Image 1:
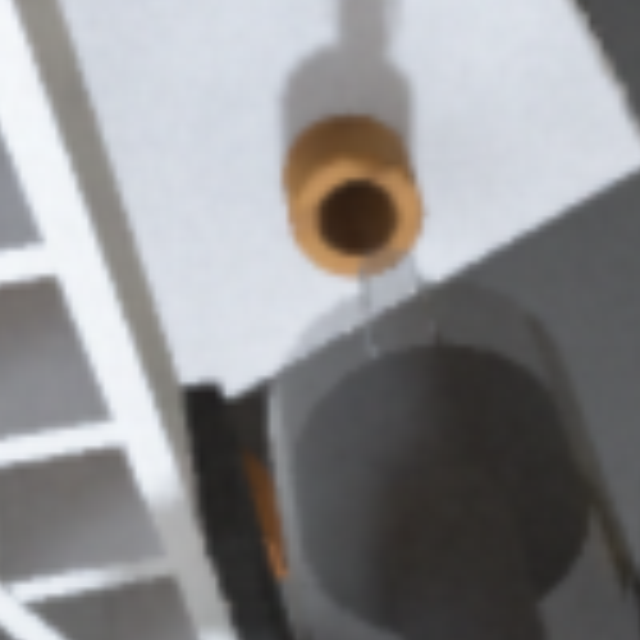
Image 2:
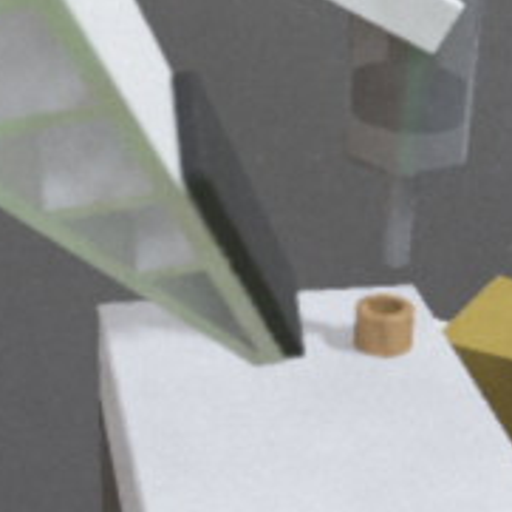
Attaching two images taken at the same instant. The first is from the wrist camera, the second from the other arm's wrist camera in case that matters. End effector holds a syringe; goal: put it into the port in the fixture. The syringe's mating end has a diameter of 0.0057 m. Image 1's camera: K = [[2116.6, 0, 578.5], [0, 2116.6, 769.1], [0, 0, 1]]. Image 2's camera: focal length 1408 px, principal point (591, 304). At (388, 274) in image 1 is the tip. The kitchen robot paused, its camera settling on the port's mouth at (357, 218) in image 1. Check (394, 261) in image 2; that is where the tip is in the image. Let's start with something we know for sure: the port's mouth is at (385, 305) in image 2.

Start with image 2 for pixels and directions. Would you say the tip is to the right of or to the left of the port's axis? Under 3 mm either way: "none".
none

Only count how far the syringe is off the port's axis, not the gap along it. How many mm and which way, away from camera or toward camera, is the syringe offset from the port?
1.3 mm away from the camera.

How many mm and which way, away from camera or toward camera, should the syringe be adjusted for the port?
1.3 mm toward the camera.
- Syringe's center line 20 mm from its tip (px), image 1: (421, 412)
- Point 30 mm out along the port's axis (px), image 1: (402, 416)
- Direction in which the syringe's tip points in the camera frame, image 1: [-0.18, -0.65, 0.74]
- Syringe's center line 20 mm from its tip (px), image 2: (403, 154)
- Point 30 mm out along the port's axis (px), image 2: (396, 146)
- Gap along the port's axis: 8.1 mm
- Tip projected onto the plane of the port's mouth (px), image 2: (391, 302)
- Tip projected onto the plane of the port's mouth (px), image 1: (377, 226)

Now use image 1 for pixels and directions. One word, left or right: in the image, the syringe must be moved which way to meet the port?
left
